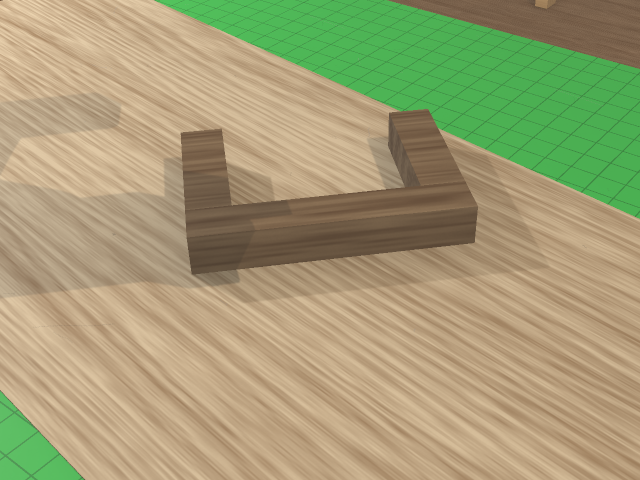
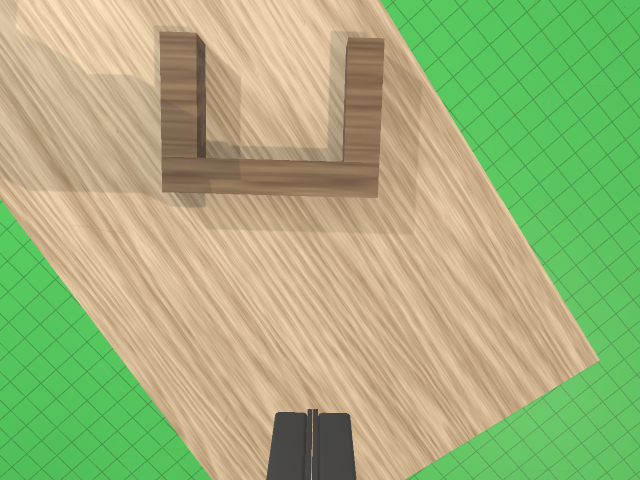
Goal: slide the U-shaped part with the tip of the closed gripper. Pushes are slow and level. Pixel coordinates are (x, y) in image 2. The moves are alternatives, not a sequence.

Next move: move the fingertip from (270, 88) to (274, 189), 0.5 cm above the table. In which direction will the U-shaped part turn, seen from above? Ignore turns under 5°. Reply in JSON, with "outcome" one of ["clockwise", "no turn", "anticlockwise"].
{"outcome": "no turn"}

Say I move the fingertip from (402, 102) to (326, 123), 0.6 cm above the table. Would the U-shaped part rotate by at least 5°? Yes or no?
No

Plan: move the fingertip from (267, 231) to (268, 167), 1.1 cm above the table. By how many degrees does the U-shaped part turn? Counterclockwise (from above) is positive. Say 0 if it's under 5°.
0

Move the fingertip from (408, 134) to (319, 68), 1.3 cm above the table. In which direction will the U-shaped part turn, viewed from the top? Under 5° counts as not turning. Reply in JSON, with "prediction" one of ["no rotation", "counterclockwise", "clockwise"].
{"prediction": "counterclockwise"}

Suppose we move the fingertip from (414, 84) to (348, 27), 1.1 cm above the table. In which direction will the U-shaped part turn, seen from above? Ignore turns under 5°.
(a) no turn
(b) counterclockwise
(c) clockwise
b

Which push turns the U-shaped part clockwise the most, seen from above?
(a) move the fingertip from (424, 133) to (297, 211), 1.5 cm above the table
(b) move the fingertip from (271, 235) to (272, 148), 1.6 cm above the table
(a)
